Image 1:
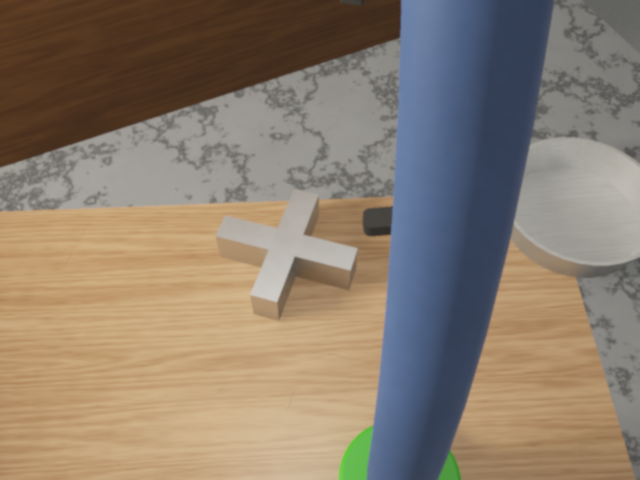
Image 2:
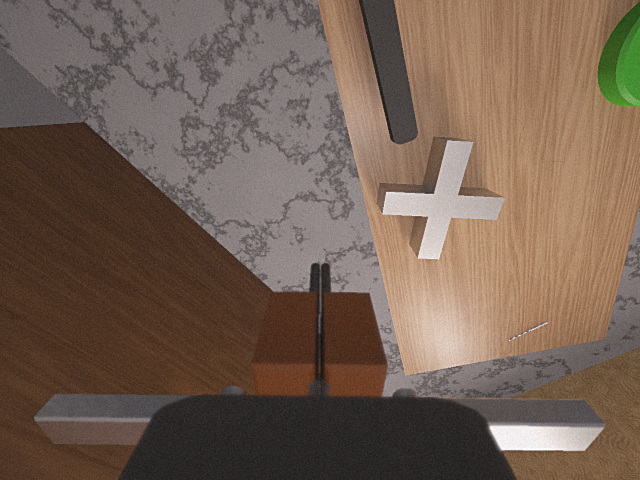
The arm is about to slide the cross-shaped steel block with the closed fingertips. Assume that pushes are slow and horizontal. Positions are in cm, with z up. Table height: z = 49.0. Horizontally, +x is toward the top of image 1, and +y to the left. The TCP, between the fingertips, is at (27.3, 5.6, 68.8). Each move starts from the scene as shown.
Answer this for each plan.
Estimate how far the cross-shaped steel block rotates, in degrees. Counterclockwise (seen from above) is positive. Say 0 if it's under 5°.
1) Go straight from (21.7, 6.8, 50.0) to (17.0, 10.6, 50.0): 10
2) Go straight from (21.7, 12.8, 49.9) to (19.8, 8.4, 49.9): -33
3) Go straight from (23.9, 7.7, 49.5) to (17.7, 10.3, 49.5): 0
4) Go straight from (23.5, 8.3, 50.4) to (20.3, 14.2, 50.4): 28
